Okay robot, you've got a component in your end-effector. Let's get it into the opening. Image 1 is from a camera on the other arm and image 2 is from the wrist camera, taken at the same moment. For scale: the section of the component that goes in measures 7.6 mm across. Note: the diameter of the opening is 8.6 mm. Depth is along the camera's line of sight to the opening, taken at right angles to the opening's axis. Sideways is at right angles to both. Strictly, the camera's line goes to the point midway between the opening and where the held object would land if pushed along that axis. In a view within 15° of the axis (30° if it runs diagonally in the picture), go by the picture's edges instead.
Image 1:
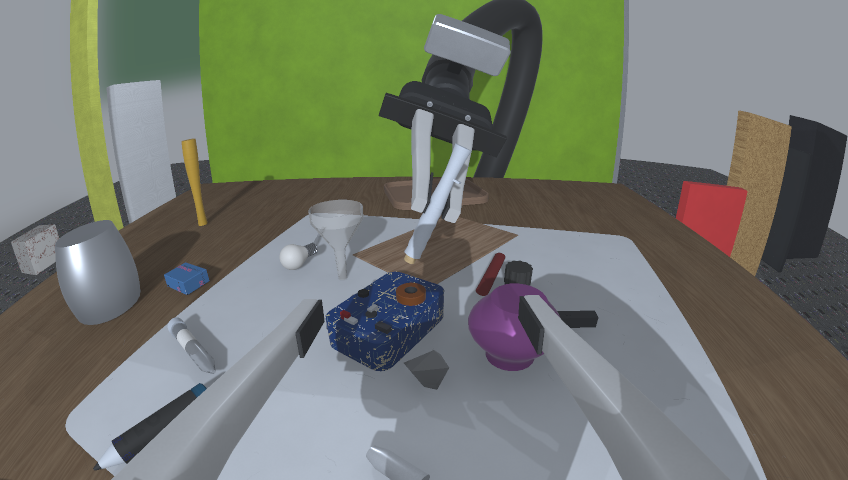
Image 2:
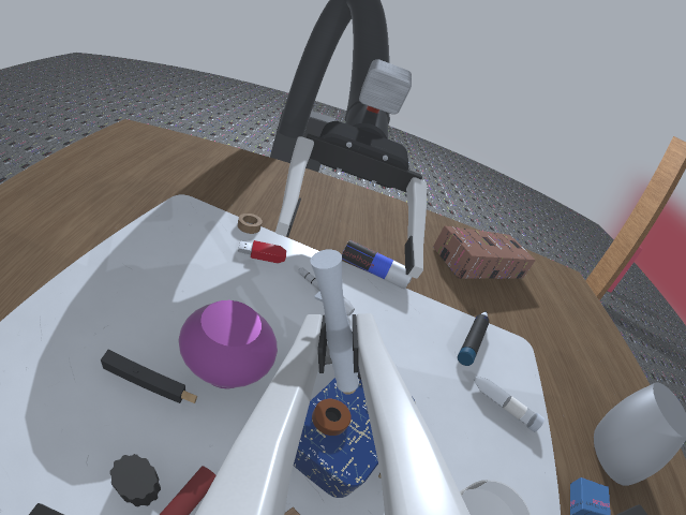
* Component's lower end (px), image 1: (409, 261)
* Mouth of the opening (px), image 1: (410, 290)
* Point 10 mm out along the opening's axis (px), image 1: (410, 277)
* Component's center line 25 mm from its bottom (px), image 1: (425, 227)
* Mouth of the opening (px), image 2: (333, 414)
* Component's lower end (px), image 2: (348, 388)
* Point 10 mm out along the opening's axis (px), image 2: (339, 405)
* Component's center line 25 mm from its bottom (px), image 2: (343, 358)
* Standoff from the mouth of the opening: 23 mm
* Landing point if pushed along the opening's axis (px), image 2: (334, 410)
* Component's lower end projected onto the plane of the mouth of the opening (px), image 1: (410, 292)

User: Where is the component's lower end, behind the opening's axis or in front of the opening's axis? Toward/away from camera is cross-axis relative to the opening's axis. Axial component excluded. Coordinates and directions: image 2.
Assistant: Behind

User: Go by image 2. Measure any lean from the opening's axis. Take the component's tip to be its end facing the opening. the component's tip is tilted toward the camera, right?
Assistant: no

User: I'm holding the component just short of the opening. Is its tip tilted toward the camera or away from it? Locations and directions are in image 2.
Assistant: Away from the camera.
